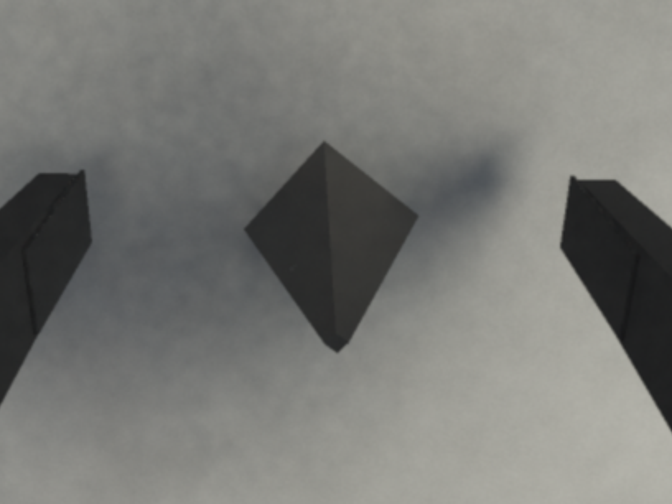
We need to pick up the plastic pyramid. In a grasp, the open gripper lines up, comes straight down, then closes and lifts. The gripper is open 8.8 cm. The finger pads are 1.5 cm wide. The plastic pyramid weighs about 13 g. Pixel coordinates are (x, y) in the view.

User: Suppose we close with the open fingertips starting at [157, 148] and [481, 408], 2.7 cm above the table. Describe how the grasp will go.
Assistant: It's held firmly, and lifts cleanly.
